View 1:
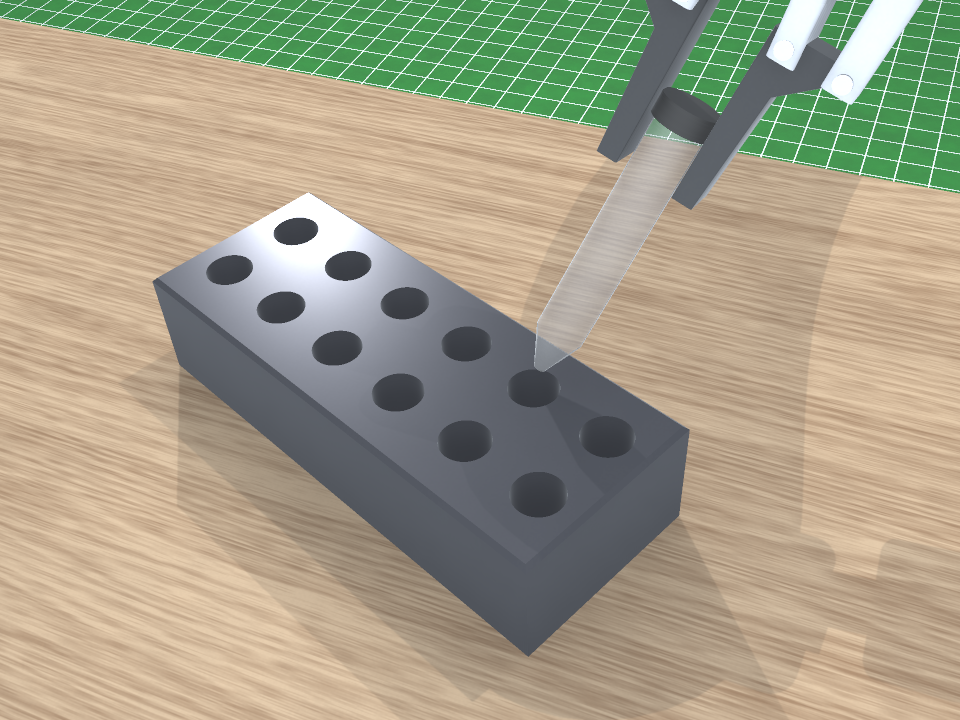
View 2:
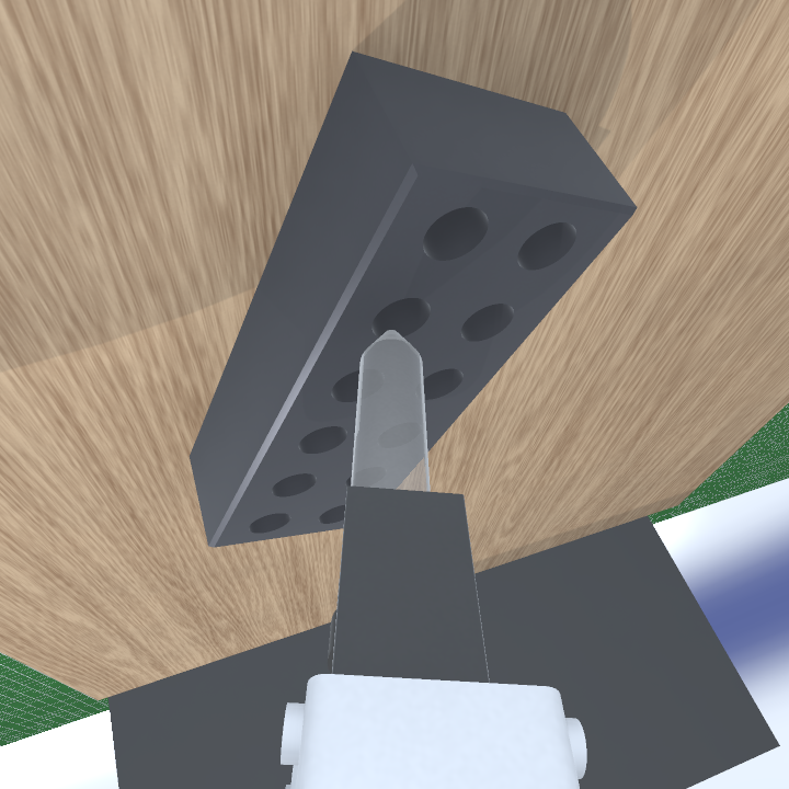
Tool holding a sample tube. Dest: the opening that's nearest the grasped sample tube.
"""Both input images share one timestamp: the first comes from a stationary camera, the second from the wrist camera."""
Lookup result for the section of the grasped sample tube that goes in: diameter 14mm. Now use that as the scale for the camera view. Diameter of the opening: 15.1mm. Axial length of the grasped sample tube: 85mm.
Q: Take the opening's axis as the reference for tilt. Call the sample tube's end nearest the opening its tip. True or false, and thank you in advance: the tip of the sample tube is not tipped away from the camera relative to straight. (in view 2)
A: False
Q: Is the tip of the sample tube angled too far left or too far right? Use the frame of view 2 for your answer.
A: Too far right
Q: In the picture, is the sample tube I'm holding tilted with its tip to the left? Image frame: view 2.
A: No
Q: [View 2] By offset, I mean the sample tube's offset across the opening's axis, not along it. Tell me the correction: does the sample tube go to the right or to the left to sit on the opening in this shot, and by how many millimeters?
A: To the right, 3.8 millimeters
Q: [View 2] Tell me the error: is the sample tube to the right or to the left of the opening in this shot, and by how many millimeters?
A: To the left, 3.8 millimeters
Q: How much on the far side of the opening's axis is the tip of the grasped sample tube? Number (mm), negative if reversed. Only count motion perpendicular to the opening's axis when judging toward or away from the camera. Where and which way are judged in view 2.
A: -1.6
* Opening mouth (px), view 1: [533, 388]
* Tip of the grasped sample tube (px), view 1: [539, 367]
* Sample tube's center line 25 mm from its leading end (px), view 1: [580, 298]
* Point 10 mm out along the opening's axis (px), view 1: [533, 362]
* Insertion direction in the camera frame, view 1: [0.05, 0.72, 0.69]
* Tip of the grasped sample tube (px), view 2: [391, 336]
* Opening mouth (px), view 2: [401, 319]
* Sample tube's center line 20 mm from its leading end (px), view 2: [391, 385]
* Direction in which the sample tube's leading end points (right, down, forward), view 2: [0.00, -0.60, 0.80]
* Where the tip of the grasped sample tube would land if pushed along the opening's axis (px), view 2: [385, 322]
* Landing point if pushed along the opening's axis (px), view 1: [539, 378]
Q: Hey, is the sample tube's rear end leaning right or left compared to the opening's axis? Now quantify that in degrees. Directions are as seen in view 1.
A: 27° right
